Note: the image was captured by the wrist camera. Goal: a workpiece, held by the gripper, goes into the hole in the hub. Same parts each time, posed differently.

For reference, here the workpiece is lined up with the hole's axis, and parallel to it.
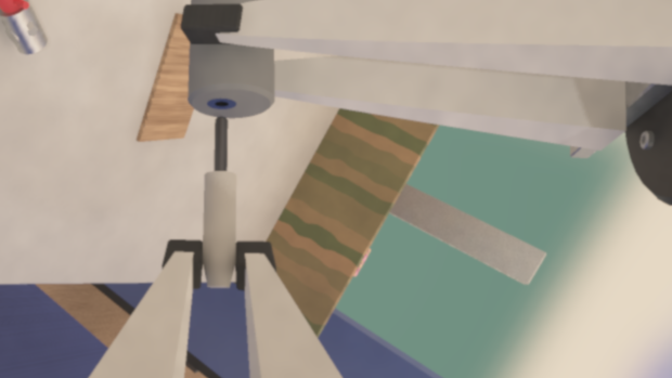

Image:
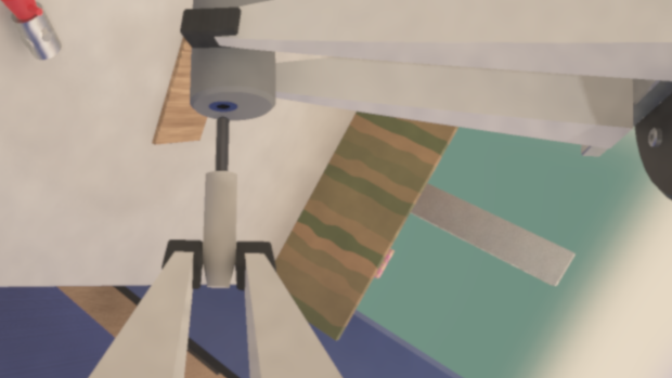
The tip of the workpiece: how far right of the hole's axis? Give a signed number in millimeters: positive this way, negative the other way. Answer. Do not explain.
0.0
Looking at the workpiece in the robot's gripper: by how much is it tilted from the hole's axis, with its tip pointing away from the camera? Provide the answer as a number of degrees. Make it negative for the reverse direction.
0
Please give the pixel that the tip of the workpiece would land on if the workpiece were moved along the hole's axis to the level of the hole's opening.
(223, 104)

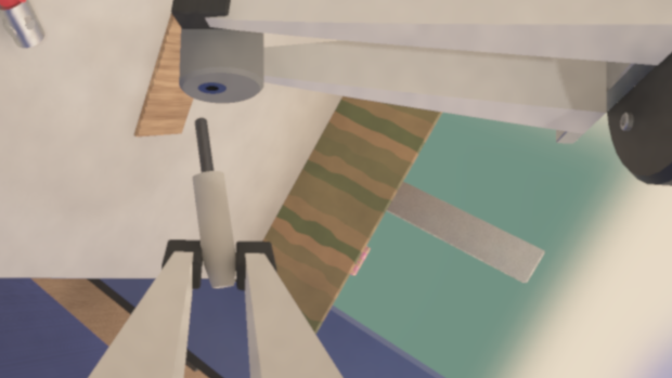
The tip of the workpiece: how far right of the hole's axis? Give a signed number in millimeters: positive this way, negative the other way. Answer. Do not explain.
-3.4
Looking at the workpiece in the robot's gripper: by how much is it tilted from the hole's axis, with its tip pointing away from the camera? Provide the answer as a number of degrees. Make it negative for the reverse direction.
0
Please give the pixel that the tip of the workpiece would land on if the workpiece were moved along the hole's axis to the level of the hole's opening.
(201, 85)

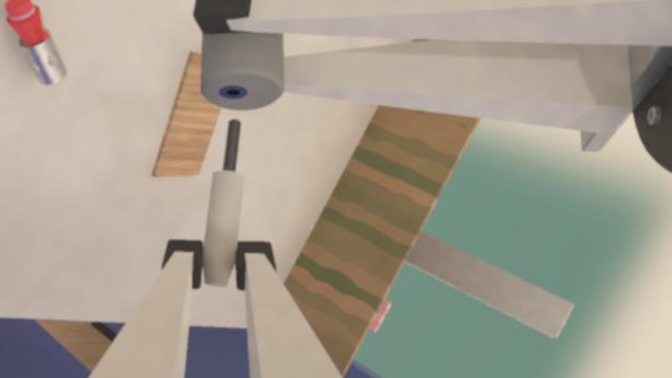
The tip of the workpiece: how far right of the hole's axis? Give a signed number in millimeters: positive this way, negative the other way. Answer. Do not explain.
0.7
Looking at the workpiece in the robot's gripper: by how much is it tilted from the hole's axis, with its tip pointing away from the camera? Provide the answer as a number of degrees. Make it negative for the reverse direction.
-2
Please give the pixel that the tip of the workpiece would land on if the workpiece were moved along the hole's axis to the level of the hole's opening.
(235, 90)

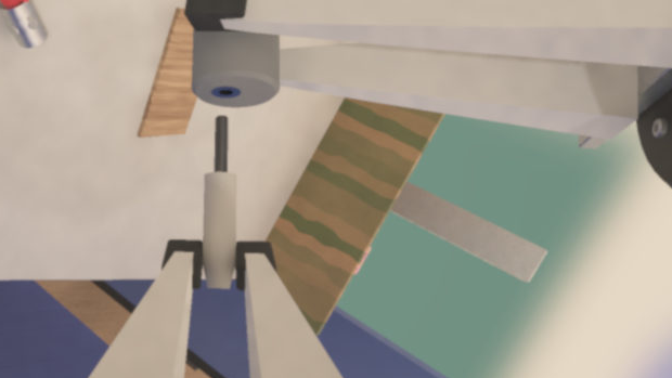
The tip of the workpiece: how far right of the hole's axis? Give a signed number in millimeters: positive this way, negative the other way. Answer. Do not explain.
-1.1
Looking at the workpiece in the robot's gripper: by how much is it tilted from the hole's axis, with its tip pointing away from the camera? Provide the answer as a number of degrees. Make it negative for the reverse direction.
-3
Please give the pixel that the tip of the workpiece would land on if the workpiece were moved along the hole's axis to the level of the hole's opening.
(222, 93)

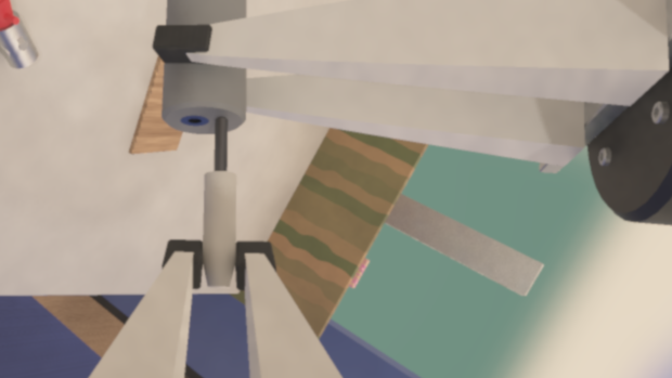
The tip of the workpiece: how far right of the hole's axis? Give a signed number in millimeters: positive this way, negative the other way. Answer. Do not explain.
8.3
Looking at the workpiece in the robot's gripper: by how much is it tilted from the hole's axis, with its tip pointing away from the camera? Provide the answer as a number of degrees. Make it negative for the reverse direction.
-1
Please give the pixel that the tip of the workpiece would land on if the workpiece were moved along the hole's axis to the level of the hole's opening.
(221, 114)

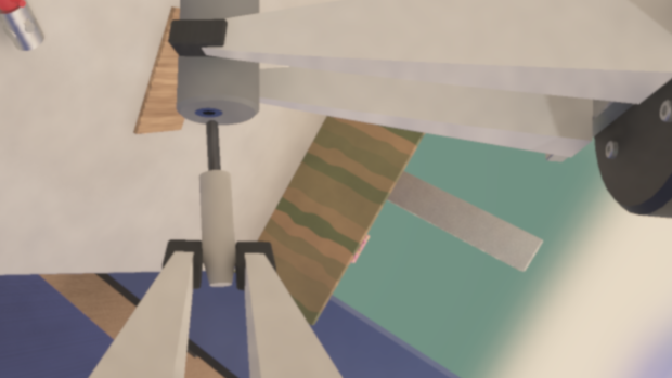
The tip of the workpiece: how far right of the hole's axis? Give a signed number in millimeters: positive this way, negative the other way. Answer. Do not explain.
1.1
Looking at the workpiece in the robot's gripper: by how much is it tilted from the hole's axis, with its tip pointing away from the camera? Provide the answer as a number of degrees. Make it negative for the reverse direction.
8
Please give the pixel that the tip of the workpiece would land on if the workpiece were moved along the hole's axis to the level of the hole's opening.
(212, 109)

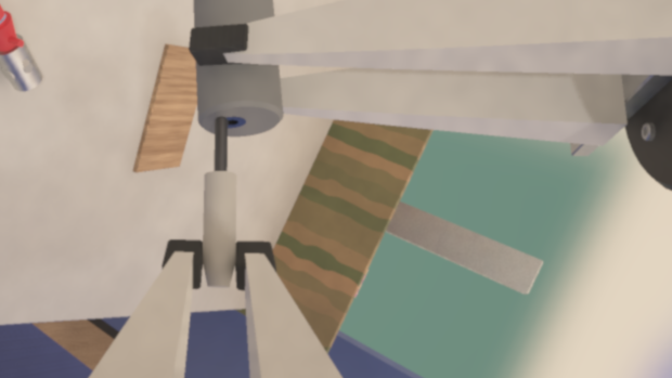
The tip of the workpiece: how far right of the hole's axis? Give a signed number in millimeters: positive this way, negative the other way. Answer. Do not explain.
-3.1
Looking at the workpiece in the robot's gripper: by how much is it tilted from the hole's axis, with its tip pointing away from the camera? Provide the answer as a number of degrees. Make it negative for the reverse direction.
-3
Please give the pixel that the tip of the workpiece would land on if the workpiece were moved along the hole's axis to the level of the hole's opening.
(221, 117)
